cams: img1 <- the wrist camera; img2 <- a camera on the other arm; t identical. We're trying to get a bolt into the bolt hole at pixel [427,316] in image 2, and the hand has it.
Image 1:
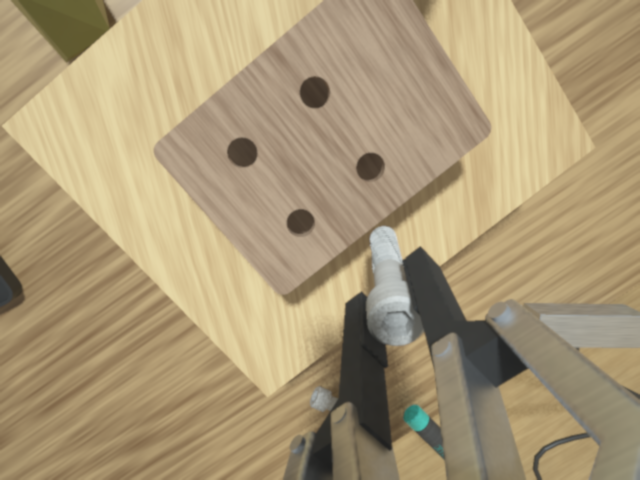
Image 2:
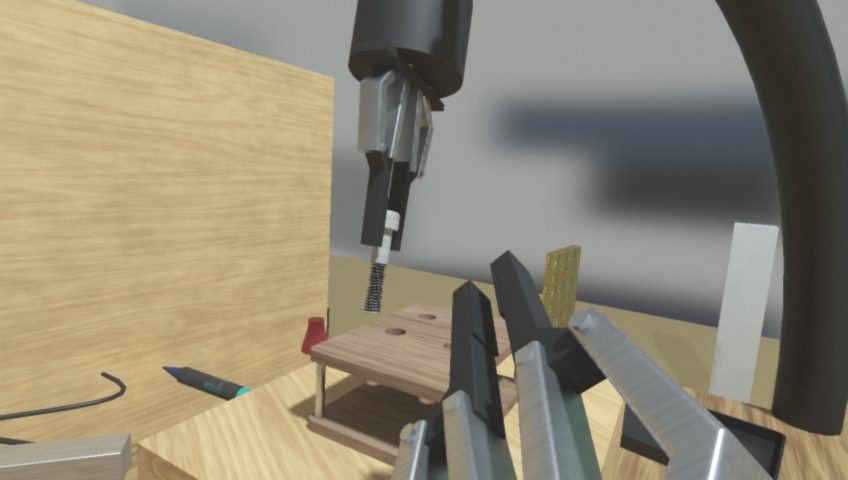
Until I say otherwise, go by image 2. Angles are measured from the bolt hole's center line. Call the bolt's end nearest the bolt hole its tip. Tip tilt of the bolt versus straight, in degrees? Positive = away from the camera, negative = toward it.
-12°
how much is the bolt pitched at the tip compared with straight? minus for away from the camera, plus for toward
+12°
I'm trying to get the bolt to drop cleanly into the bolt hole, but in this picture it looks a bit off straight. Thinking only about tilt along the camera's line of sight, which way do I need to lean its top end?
Toward the camera
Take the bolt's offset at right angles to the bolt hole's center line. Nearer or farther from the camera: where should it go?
farther
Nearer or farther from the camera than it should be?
nearer
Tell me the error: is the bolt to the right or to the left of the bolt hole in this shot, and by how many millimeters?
To the left, 36.7 millimeters
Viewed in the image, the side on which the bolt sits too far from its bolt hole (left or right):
Left
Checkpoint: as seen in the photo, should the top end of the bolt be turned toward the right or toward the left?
left
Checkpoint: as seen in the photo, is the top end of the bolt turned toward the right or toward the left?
right
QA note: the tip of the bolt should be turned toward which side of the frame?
Right
